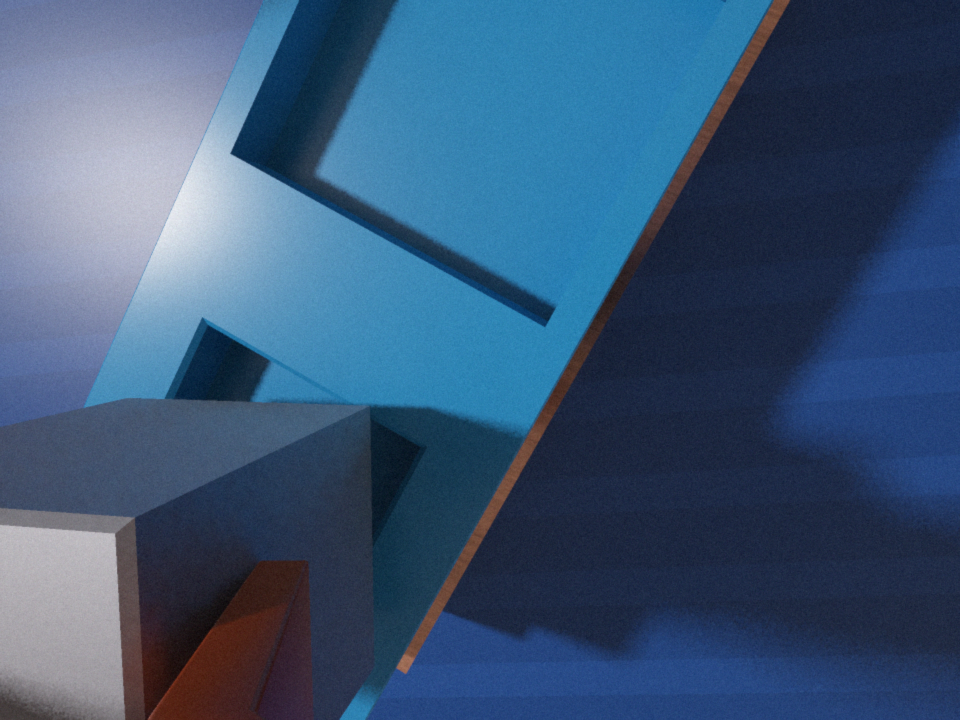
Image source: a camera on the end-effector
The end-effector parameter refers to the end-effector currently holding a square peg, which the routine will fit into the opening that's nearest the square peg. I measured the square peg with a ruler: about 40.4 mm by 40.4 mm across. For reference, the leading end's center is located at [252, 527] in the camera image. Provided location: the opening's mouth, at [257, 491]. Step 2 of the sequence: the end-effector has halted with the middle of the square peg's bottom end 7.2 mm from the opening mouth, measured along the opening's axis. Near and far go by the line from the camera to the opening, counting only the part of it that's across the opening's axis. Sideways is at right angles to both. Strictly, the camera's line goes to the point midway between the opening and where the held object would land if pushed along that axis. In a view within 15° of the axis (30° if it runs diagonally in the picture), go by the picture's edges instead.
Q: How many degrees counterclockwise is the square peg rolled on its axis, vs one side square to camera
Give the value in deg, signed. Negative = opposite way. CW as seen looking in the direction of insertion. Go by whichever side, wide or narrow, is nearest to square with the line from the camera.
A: -34
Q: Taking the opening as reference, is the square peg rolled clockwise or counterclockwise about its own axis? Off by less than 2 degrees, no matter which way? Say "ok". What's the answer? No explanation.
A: counterclockwise
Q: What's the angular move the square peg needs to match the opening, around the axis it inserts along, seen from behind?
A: 29 degrees clockwise
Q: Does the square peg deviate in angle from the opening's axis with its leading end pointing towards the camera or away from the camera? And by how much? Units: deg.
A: 2 degrees towards
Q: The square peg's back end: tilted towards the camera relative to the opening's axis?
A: no
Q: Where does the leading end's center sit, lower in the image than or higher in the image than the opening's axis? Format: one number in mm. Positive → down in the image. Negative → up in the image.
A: 4.3
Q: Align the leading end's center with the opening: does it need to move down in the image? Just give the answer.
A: no
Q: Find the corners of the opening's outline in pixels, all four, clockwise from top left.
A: [204, 325], [419, 448], [309, 652], [109, 530]
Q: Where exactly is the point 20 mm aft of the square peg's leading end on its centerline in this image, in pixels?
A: [175, 577]
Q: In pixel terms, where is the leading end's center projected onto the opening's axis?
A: [237, 504]
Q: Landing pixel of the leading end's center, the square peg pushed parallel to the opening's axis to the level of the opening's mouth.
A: [271, 513]
